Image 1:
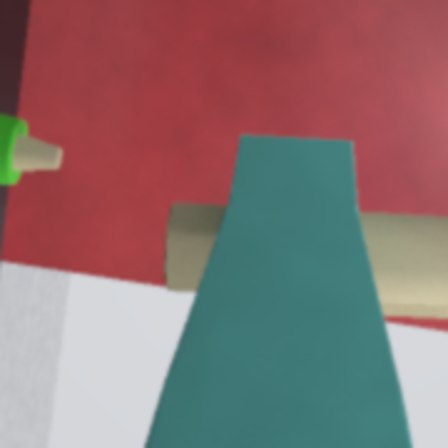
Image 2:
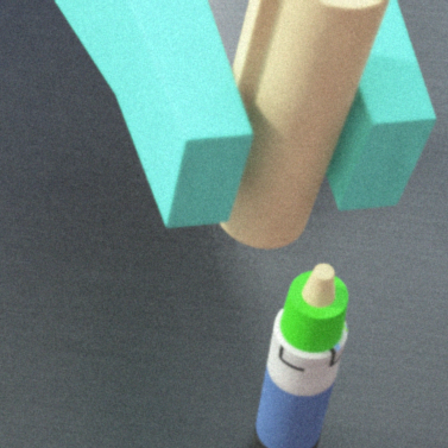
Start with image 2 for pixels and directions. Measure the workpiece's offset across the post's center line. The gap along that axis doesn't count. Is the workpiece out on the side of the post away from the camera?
No
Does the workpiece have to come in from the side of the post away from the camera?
No
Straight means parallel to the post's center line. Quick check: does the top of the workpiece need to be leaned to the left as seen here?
Yes.
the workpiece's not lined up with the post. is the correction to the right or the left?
to the right
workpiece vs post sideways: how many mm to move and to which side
12.2 mm, right
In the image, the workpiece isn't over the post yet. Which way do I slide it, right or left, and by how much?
Right, 12.2 mm
